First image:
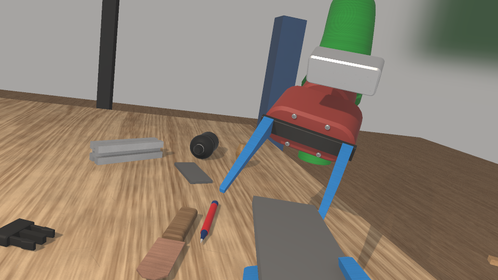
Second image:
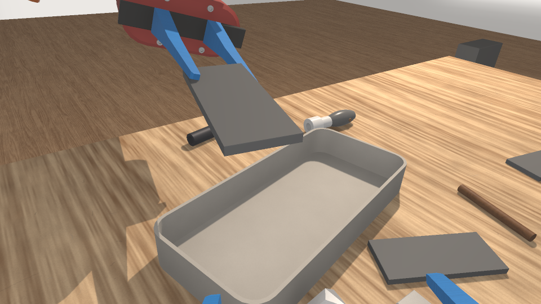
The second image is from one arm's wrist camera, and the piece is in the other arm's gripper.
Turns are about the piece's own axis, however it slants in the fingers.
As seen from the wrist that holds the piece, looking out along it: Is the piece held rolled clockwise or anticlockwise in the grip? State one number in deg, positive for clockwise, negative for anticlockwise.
15
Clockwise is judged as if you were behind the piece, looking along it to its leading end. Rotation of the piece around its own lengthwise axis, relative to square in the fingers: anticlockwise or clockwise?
Clockwise
